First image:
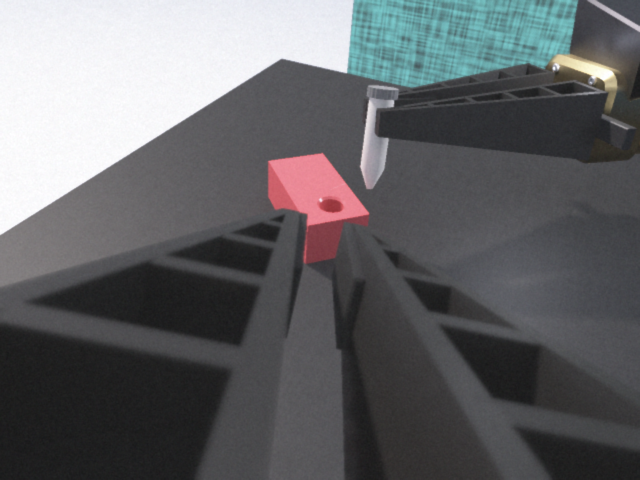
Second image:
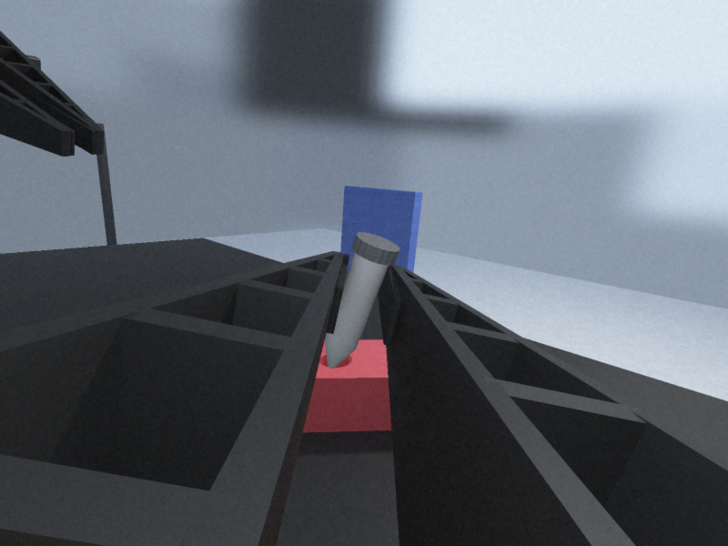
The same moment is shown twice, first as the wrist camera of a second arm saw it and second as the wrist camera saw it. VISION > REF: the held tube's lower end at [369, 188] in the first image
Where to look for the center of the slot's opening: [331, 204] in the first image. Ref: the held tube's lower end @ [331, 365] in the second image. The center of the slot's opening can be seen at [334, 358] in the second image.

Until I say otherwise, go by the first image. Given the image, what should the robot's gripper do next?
Swing the held tube's upper end 16° nearer to the camera, pivoting on its bottom. Move the held tube 21.2 mm to the left and 7.8 mm nearer to the camera. Then slide it straight in.
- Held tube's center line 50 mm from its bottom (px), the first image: [381, 102]
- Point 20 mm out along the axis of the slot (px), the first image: [334, 175]
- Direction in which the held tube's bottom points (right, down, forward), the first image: [-0.10, 0.92, 0.37]
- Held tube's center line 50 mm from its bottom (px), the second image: [371, 261]
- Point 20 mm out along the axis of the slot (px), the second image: [336, 321]
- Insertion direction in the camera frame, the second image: [-0.08, 0.96, 0.26]
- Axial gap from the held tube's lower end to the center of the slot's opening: 9.0 mm
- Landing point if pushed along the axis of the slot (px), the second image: [330, 384]
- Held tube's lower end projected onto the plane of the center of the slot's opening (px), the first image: [367, 200]
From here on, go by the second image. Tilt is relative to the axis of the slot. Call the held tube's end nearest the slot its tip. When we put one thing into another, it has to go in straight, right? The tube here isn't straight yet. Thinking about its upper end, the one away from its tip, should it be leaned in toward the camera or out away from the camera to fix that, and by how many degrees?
Out away from the camera, 7 degrees.
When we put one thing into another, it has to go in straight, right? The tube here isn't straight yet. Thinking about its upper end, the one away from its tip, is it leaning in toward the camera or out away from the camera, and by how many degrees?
In toward the camera, 7 degrees.
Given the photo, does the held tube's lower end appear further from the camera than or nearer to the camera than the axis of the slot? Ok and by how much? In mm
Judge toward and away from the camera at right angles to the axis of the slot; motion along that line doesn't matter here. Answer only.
Nearer, 22.6 mm
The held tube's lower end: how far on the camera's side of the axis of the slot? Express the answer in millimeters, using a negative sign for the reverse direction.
22.6
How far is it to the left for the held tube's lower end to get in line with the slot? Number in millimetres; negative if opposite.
-1.2
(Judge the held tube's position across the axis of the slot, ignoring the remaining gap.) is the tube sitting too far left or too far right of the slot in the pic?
too far left
